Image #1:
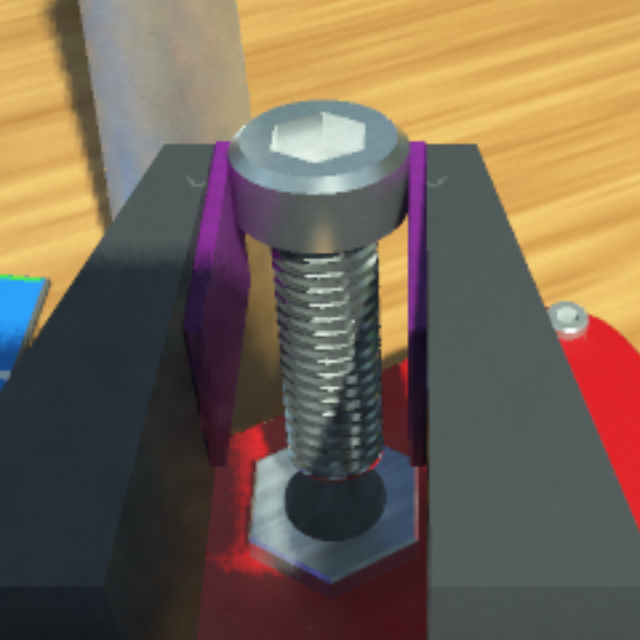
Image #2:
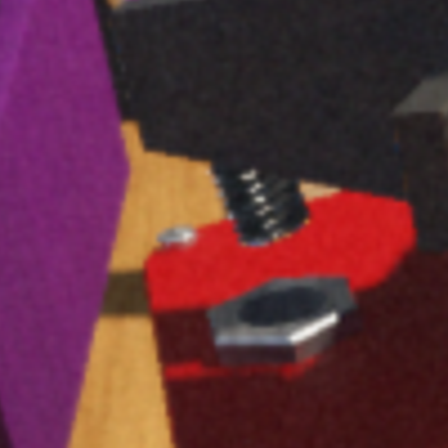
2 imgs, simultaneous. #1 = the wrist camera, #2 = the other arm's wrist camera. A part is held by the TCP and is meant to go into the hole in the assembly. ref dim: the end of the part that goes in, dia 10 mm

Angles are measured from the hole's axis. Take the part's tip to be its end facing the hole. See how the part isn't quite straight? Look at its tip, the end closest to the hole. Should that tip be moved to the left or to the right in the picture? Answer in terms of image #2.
Left

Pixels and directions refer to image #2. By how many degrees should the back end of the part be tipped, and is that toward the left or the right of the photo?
8.7°, toward the right.

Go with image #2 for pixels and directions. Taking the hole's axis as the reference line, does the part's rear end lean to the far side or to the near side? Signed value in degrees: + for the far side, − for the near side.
+4.7

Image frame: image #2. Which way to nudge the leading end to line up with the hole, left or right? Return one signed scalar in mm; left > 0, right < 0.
+1.4
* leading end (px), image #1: (335, 449)
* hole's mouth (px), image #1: (335, 497)
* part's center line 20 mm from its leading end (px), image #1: (327, 290)
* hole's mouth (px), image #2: (282, 306)
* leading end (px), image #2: (276, 230)
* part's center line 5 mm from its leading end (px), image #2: (261, 194)
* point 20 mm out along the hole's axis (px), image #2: (247, 159)
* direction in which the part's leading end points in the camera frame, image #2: [0.31, 0.89, 0.32]
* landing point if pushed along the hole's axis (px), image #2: (293, 304)
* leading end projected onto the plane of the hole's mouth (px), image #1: (340, 507)
